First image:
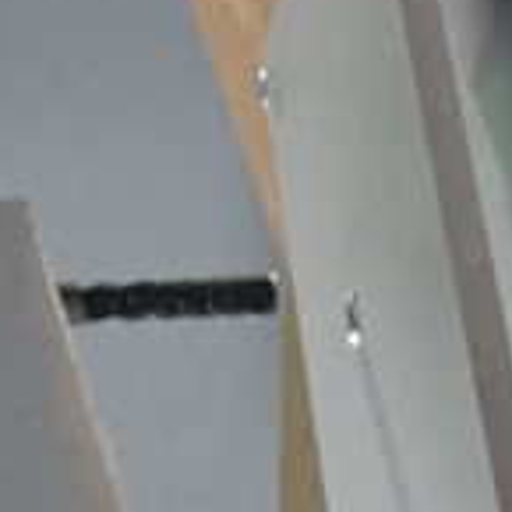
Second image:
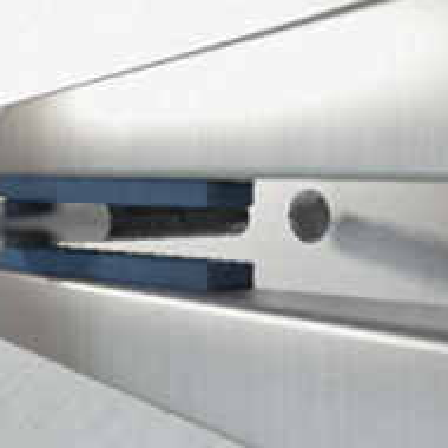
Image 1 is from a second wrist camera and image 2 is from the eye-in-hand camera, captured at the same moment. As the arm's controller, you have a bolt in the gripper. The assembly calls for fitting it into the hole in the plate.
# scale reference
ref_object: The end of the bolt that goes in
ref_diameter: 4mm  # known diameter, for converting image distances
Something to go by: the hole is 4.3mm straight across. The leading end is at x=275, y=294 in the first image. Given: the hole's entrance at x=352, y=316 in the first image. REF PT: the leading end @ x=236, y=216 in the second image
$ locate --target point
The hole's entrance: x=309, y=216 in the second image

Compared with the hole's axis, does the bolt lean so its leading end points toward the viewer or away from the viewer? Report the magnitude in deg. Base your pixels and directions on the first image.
1° toward

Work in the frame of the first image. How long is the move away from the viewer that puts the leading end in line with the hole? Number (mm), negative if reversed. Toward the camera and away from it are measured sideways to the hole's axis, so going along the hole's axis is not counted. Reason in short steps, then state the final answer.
The first image: leading end at x=275, y=294, hole at x=352, y=316
The second image: leading end at x=236, y=216, hole at x=309, y=216
Let g be the gap along the axis, d the offset away from the first image's camera, and s the offset downward in the first image
s ≈ -2.2 mm
In the first image it looks 6.3 mm out along the axis: 0.98 g + 0.2 d = 6.3
In the second image it looks -0.2 mm across the axis (down is positive): 0.54 d + 0.84 s = -0.2
Solving: g = 5.8 mm, d = 3.1 mm
So: -3.1
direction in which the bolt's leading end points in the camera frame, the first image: [1.00, -0.05, -0.07]
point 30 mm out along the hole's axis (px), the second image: x=56, y=224
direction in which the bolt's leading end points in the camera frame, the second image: [0.85, 0.00, 0.53]
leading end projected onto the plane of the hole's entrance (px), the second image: x=279, y=214
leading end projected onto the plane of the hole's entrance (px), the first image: x=343, y=291
